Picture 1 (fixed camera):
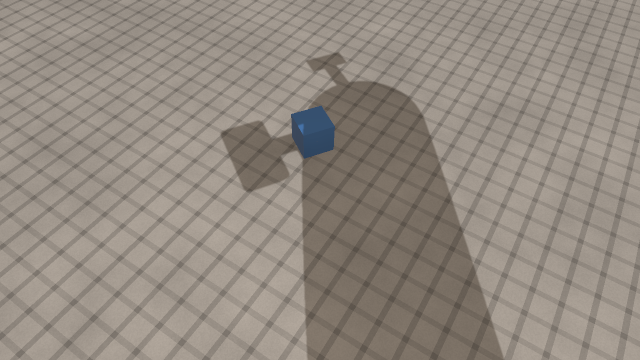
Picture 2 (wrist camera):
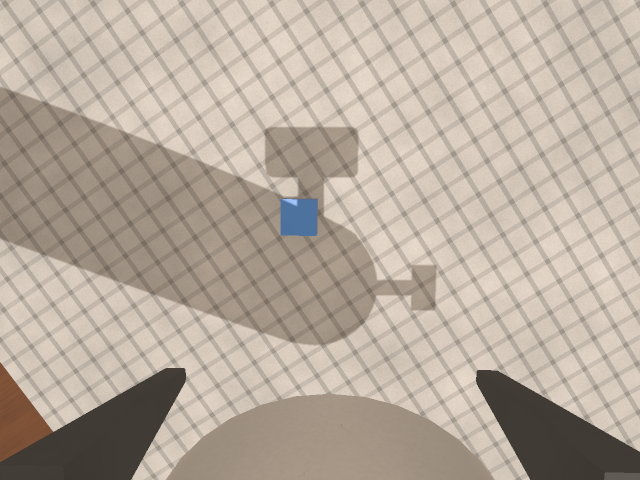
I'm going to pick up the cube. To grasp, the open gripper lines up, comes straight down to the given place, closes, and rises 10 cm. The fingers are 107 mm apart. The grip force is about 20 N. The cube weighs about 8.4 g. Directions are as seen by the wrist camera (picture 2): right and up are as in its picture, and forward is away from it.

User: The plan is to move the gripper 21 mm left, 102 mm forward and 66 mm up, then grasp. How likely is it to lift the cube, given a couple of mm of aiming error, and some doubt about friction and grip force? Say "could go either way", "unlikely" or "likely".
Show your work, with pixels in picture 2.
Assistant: Open fingertips: [204, 213] and [380, 212]
Their height above the table: 8 mm
Way in: clear.
The fingers overlap it by 13 mm from their tips.
Width at the pads: 21 mm
Once gripped, the pads press on it head-on.
Weight: about 8.4 g
Center of mass: [299, 216], 2 mm horizontally from the middle of where it's gripped
The pads can hold that.
Answer: likely

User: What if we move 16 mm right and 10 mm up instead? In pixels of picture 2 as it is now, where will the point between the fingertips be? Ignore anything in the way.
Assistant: [373, 348]

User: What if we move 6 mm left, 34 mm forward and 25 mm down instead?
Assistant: [313, 406]
